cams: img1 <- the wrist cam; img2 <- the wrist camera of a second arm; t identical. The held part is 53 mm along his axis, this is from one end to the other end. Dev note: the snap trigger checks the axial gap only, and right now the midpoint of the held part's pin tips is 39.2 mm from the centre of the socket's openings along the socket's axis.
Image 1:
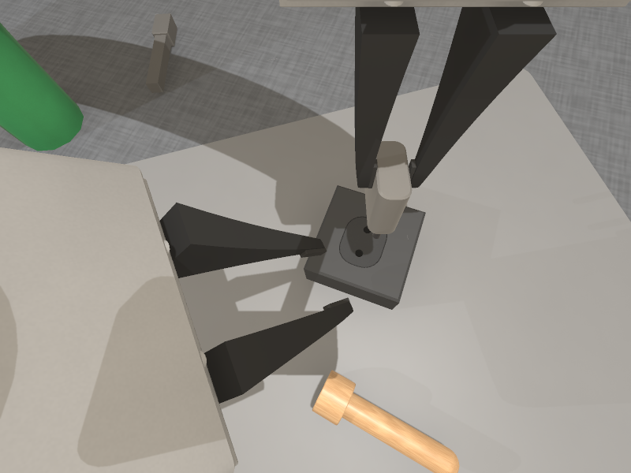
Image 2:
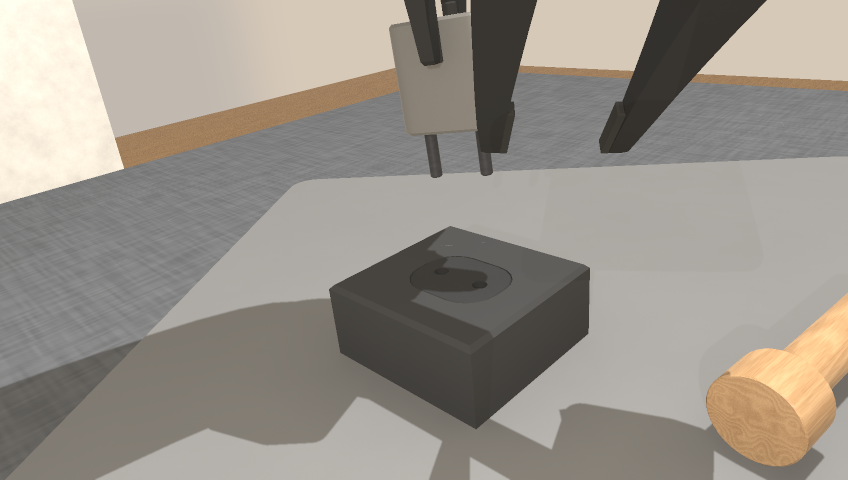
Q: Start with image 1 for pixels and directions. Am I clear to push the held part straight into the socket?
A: No. Tilt the held part's top 6° closer to the camera, pivoting on its tip. Twist it 21° clockwise, as seen from its top. Move the held part 4.1 mm left and 0.9 mm farther from the camera. Then guide it straight in.
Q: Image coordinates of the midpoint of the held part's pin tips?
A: [374, 222]
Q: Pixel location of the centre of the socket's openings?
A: [363, 241]
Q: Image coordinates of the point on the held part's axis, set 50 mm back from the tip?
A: [391, 171]
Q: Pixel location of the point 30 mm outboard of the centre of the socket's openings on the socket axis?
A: [367, 225]
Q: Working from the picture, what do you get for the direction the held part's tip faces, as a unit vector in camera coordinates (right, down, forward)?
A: [0.00, 0.44, 0.90]
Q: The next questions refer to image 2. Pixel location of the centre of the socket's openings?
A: [460, 277]
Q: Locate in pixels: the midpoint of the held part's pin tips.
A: [461, 175]
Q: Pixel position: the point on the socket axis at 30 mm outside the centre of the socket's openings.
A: [454, 203]
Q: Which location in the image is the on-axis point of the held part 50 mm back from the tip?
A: [440, 27]
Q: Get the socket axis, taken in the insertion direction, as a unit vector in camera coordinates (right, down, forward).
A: [0.09, 0.91, 0.41]
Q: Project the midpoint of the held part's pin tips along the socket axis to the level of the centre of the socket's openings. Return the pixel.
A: [468, 274]
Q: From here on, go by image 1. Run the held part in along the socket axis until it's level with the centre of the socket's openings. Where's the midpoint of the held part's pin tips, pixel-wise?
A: [368, 244]
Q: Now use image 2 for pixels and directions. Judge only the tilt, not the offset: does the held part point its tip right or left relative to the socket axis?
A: Right
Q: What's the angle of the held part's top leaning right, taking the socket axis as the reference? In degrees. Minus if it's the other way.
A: -4
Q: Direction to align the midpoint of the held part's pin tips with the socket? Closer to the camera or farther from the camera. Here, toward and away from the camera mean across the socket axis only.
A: Closer
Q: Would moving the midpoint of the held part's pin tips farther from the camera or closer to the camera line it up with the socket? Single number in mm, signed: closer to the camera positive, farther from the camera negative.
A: 2.6
